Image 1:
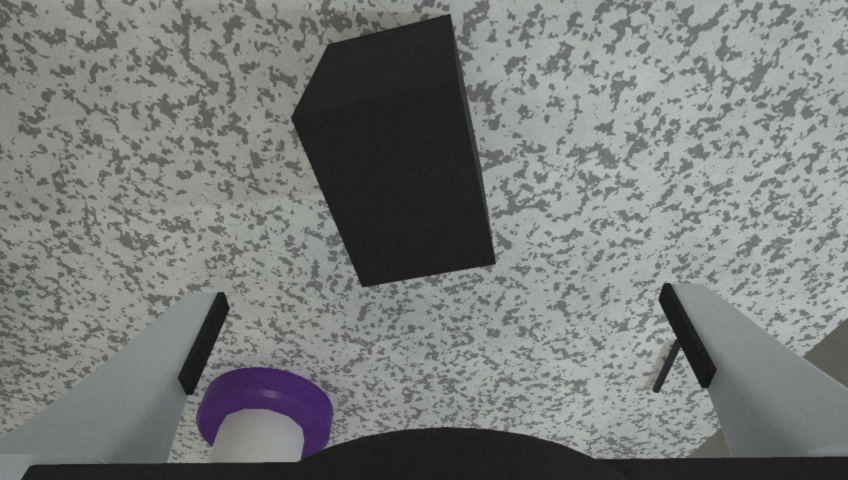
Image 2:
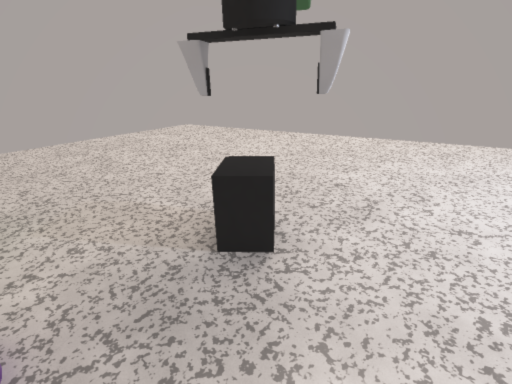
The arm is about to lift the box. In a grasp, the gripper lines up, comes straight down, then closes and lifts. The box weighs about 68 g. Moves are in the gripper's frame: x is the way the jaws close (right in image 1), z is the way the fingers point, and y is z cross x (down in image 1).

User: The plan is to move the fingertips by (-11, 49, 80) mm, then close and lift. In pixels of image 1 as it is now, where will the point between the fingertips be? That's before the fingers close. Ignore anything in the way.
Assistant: (412, 248)

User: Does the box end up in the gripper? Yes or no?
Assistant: No

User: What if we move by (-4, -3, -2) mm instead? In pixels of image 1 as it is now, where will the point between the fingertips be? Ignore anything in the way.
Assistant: (423, 293)

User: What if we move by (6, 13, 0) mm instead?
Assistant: (466, 333)

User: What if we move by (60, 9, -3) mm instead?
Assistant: (702, 328)

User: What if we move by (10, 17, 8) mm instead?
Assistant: (480, 322)

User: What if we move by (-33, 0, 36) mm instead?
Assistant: (325, 210)

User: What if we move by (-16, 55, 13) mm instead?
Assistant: (392, 396)

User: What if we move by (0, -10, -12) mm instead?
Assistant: (441, 300)
